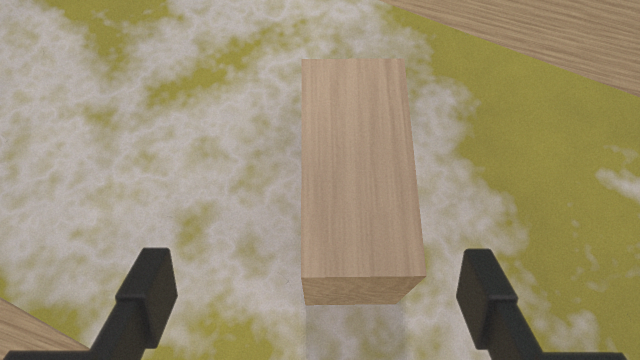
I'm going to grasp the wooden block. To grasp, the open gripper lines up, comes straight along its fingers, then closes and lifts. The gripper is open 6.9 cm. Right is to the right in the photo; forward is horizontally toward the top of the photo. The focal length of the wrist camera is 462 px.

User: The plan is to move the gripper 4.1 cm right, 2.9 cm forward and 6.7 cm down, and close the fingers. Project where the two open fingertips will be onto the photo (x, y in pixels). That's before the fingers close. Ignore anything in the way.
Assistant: (333, 235) and (505, 235)

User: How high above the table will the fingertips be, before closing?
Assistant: 6.1 cm

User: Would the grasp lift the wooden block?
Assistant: No.
